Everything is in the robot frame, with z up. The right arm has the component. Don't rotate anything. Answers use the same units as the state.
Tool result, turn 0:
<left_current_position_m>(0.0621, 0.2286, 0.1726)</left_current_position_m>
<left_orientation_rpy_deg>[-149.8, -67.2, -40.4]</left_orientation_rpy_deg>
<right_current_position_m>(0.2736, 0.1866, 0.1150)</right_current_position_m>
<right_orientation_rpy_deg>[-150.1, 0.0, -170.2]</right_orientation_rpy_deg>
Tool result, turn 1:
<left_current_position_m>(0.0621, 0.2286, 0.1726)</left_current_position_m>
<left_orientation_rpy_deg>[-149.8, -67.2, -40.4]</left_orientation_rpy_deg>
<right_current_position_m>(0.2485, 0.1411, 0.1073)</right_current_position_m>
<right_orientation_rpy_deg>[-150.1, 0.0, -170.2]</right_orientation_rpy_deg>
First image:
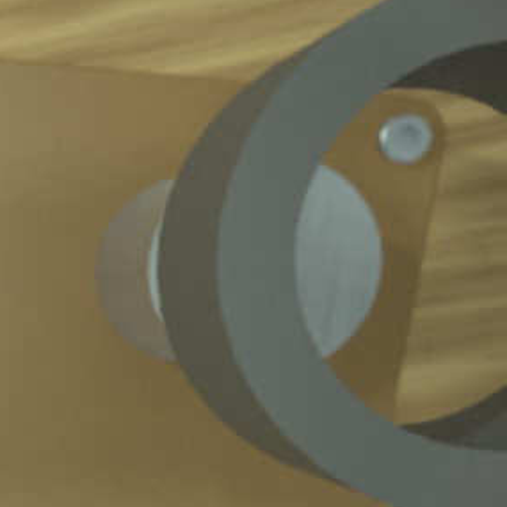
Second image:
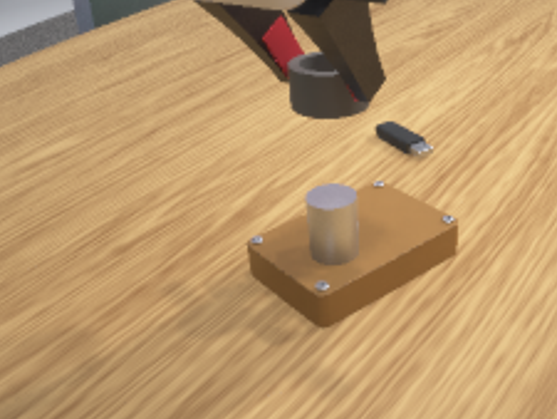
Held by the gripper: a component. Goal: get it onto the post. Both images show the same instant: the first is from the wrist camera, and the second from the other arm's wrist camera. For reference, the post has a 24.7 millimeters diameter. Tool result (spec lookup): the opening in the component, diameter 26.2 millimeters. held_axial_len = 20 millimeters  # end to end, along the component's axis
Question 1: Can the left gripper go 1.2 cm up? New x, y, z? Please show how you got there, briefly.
Now at (0.0621, 0.2286, 0.1726)
Move by (0.0000, 0.0000, 0.0120)
x: 0.0621 + 0.0000 = 0.0621
y: 0.2286 + 0.0000 = 0.2286
z: 0.1726 + 0.0120 = 0.1846
=> (0.0621, 0.2286, 0.1846)
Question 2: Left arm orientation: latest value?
[-149.8, -67.2, -40.4]
